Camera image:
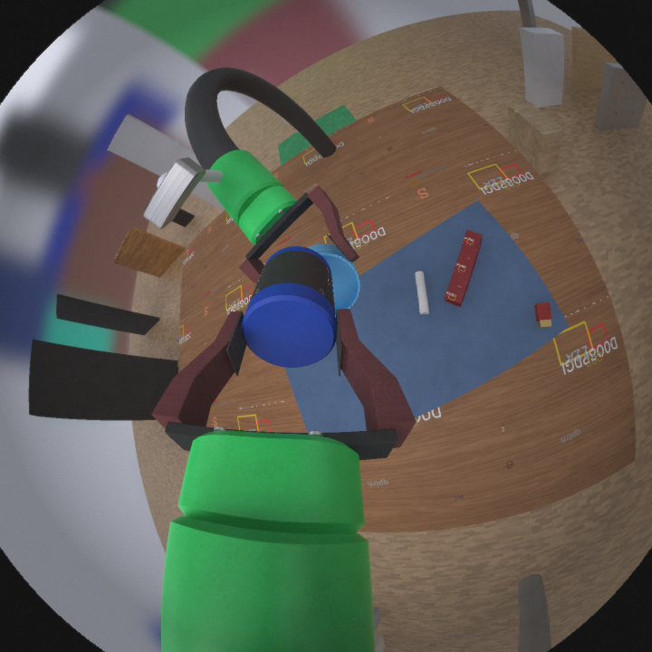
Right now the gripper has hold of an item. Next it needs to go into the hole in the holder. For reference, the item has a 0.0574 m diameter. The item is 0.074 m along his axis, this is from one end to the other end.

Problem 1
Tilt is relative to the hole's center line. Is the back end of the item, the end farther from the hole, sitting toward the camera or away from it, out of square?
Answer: Away from it

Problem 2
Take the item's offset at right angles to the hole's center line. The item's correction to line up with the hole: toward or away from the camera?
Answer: Away

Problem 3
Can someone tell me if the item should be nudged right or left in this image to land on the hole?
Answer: It should be nudged right.

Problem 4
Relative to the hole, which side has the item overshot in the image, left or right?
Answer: Left
